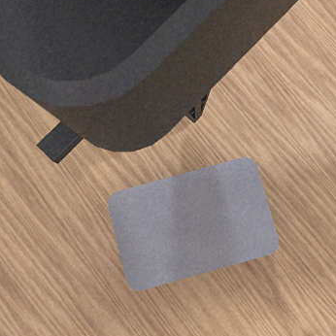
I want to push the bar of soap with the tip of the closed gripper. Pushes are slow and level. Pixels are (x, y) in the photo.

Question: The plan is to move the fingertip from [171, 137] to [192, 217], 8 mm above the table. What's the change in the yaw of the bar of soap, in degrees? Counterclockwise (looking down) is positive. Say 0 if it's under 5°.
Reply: 0
